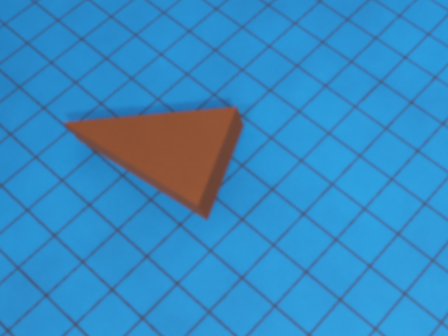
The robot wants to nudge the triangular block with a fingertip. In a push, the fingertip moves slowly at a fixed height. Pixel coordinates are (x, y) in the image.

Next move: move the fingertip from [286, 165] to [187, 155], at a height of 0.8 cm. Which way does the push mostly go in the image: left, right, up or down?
left

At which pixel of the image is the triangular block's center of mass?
[170, 152]

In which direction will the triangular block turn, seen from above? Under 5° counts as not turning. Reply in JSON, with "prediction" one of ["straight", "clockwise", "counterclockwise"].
{"prediction": "straight"}
